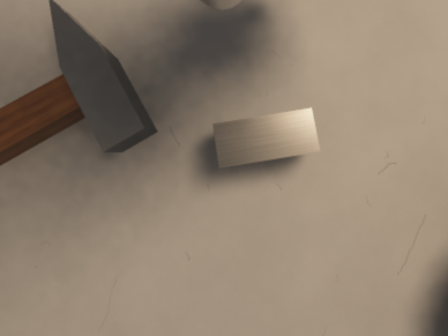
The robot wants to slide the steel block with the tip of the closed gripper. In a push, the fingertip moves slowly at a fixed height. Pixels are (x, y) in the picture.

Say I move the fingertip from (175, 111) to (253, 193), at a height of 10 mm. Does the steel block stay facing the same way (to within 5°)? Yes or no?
No
